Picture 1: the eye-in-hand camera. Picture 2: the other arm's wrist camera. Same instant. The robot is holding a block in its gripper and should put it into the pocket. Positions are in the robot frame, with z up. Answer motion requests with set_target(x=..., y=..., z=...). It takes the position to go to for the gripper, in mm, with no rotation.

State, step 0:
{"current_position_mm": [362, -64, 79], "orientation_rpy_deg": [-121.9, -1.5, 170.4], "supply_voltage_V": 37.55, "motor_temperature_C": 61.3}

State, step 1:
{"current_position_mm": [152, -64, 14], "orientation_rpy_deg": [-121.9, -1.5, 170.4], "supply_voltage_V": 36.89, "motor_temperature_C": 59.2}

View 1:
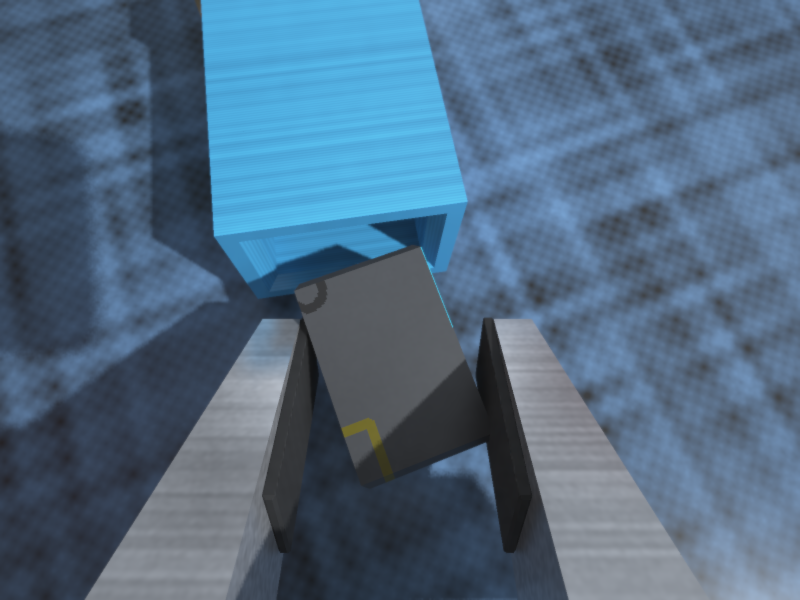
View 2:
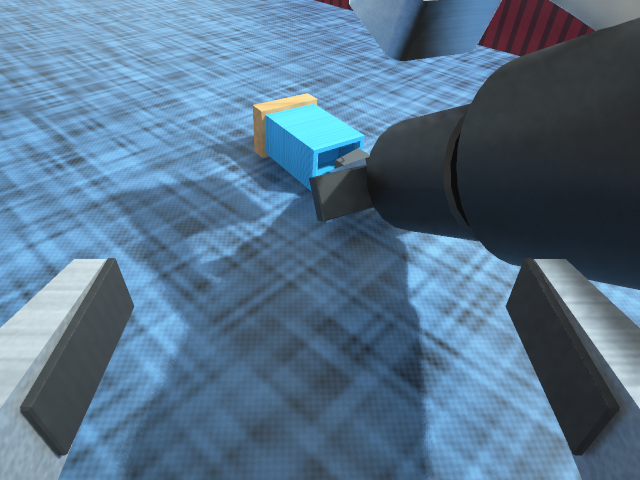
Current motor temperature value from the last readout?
59.2 C
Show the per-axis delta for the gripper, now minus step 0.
[-210, 0, -65]
